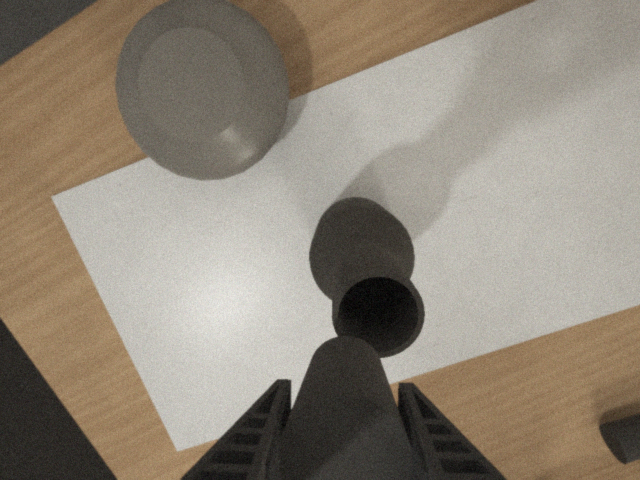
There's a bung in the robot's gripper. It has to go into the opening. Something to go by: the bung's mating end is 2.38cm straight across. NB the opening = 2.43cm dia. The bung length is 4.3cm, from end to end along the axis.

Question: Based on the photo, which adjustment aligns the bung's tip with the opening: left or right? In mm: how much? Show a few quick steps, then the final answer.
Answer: Tip at [345, 372], opening at [378, 315]
Gap along the axis ≈ 5.5 mm
Pushed straight in, it lands at [345, 363]
Its miss has a component of 39.5 px left
Scale that way ≈ 3.26 px/mm
Offset = 39.5 / 3.26 = 12.1 mm
Final answer: 12.1 mm right

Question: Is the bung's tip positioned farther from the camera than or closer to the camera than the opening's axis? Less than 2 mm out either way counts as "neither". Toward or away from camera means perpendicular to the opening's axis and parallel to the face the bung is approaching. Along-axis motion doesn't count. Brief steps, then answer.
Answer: Tip at [345, 372], opening at [378, 315]
Gap along the axis ≈ 5.5 mm
Pushed straight in, it lands at [345, 363]
Its miss has a component of 42.9 px farther from the camera
Scale that way ≈ 3.04 px/mm
Offset = 42.9 / 3.04 = 14.1 mm
Final answer: farther

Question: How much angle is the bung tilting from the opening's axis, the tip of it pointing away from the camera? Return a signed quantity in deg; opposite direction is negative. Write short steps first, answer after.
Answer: If it were straight, the bung would be seen about 29° from end-on
It's seen about 21° from end-on
Its tail end leans 29 - 21 = 8° closer to the camera, so its tip points farther from the camera
Final answer: 8

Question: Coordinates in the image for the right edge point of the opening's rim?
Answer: [418, 309]

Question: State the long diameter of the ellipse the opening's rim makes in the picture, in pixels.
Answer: 80

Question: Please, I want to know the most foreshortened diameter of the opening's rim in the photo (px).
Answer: 75

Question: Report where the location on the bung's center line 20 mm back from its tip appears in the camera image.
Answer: [345, 403]

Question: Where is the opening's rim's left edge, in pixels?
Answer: [338, 320]

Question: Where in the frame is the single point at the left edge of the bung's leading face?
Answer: [309, 376]

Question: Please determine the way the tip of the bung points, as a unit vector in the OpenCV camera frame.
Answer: [0.07, -0.05, 1.00]

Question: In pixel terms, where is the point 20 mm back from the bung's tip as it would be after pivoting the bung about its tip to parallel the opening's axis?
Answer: [347, 413]

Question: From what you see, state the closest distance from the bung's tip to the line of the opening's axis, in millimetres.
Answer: 18.6
